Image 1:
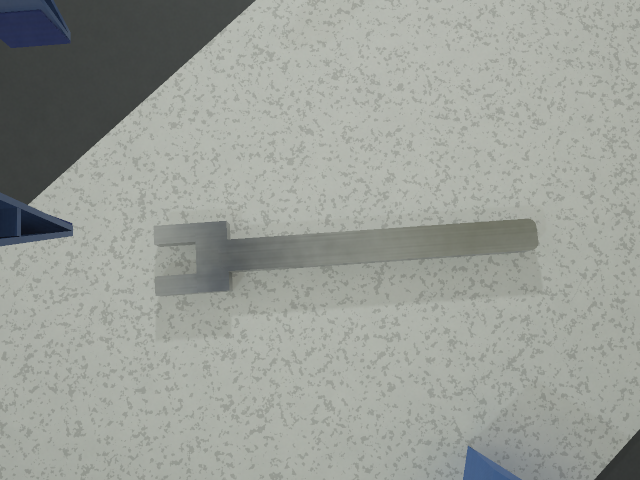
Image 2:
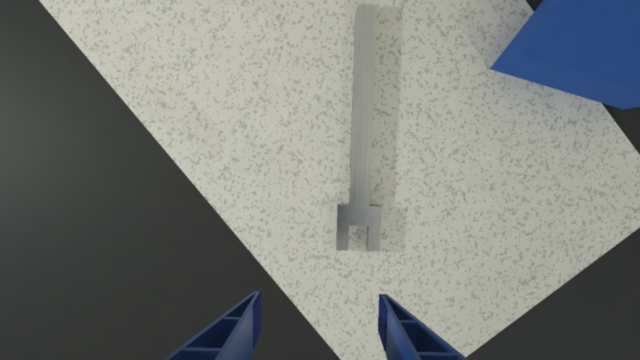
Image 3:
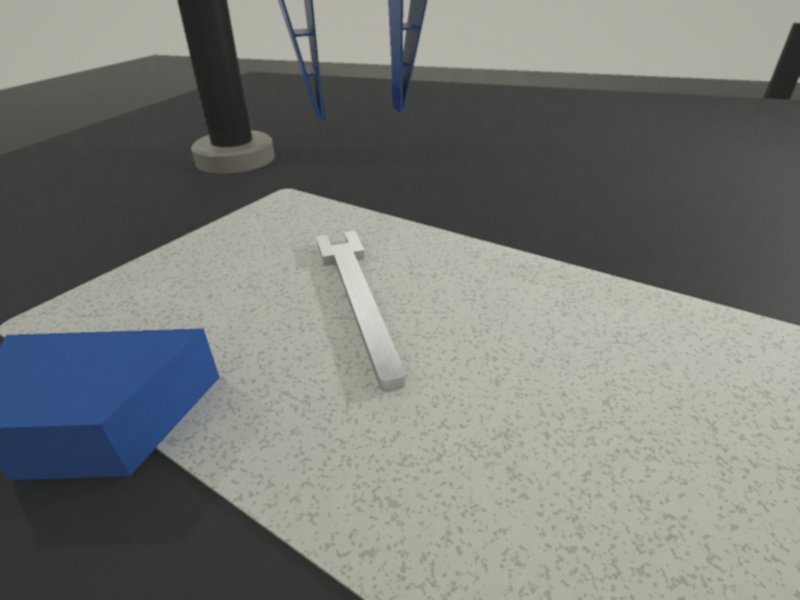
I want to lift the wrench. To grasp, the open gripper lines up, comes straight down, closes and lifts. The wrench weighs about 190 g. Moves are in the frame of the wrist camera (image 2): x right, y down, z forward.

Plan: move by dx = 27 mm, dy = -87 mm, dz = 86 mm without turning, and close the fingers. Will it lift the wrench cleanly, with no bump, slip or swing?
Yes

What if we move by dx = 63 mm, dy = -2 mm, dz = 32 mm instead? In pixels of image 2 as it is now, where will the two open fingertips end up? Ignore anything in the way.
(386, 284) and (482, 286)

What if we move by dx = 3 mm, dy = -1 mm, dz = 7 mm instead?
(269, 302) and (381, 304)
